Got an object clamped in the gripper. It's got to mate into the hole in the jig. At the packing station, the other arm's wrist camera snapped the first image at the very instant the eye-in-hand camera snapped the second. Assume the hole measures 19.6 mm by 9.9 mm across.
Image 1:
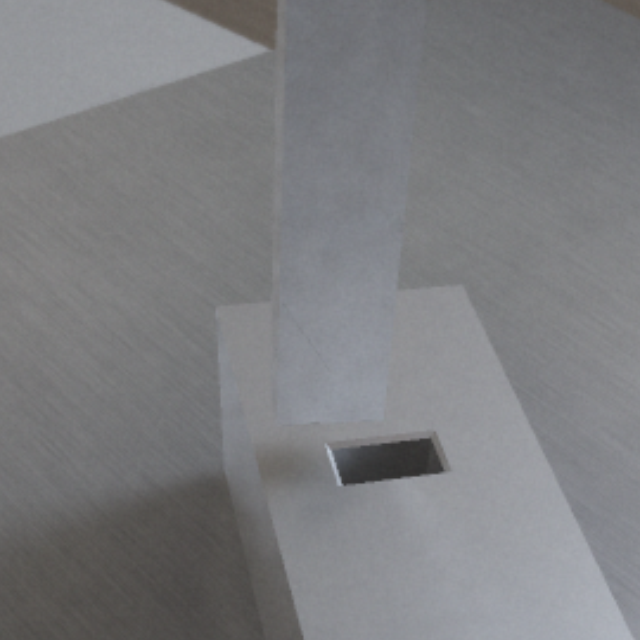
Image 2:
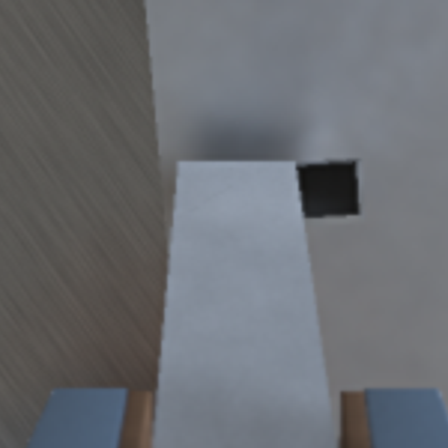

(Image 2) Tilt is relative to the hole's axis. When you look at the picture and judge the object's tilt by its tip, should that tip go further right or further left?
The tip should go further right.

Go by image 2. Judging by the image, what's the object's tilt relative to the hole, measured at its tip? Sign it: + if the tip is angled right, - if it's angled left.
-2°

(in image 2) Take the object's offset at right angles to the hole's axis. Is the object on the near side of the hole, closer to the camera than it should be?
Yes

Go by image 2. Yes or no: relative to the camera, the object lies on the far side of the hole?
No

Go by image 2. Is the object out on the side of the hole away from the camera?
No

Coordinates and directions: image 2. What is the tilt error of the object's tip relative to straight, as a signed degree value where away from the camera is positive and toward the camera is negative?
+2°

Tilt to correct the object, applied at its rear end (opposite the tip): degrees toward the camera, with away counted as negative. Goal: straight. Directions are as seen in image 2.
-2°

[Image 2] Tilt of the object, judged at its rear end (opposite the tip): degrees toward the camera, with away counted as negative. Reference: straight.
2°

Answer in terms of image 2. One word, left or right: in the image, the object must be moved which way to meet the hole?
right

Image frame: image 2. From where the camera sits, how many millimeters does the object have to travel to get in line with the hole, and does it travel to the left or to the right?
11.1 mm, to the right

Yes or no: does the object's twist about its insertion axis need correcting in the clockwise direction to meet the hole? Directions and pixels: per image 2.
No
